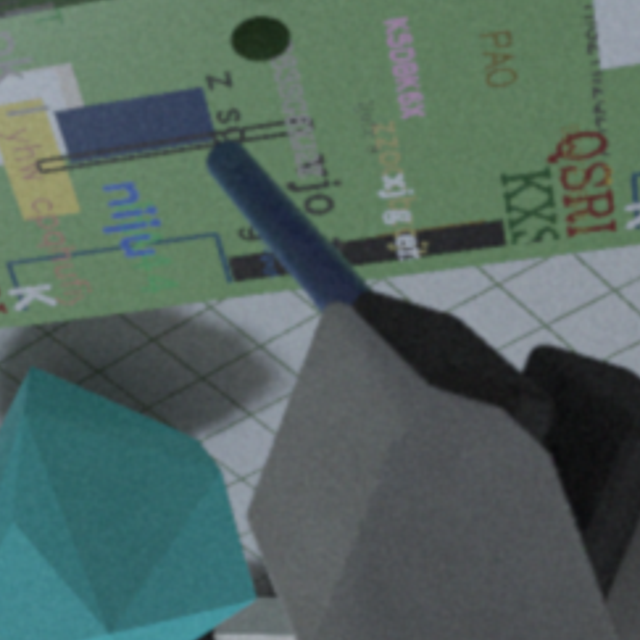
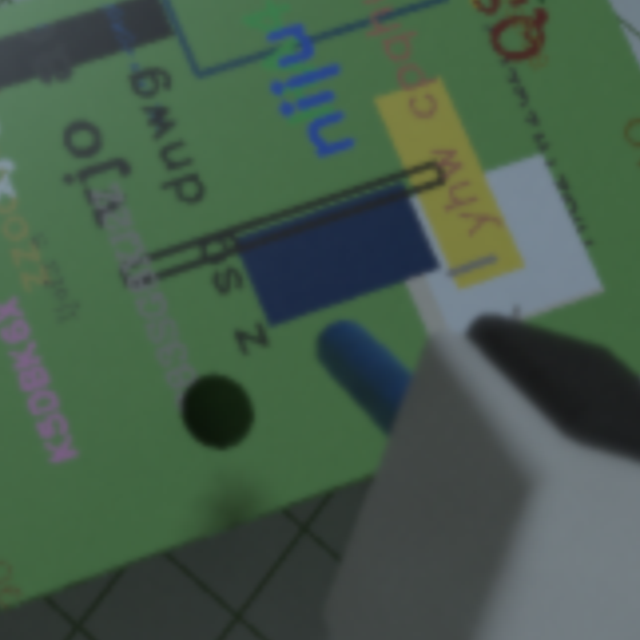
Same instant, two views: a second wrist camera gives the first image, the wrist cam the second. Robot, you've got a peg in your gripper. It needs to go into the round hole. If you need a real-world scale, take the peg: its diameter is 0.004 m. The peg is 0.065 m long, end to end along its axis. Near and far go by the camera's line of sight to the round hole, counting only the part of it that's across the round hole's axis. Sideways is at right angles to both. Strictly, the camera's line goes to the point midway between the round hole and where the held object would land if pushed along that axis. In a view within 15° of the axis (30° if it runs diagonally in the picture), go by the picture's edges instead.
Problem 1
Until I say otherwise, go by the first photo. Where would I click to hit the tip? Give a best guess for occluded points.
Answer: (226, 159)

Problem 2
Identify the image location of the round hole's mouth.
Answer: (260, 39)

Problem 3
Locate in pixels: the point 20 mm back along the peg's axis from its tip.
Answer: (293, 238)

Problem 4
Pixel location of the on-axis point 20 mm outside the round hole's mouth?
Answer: (272, 180)

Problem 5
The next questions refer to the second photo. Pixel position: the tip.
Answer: (342, 346)

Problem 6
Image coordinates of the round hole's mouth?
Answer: (217, 411)

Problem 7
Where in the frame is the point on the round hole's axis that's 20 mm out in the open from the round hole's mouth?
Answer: (317, 358)

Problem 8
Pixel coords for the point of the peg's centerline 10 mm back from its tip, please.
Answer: (375, 379)

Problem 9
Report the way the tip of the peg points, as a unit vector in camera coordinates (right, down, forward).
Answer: [0.03, -0.09, 1.00]

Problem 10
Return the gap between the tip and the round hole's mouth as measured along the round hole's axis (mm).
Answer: 15.8

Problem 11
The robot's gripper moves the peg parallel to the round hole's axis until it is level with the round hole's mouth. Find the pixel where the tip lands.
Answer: (262, 389)

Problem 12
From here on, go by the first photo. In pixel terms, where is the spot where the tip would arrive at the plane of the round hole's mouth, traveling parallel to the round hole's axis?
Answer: (220, 49)

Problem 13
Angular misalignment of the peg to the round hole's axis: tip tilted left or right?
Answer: Left

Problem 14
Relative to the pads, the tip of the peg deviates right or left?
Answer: Left

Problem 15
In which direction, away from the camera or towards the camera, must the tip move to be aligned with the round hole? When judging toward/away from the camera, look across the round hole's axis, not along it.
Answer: Towards

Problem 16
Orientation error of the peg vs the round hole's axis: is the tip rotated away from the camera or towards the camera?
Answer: Away

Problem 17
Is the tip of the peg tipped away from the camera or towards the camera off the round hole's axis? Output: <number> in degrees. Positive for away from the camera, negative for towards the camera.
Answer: 22.2

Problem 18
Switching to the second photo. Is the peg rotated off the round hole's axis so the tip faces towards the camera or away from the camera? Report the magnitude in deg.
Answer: 20.9° away

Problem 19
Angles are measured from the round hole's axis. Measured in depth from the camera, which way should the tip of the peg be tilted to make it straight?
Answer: Toward the camera

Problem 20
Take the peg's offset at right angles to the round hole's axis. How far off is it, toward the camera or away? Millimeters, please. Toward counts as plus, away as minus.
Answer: -4.0 mm
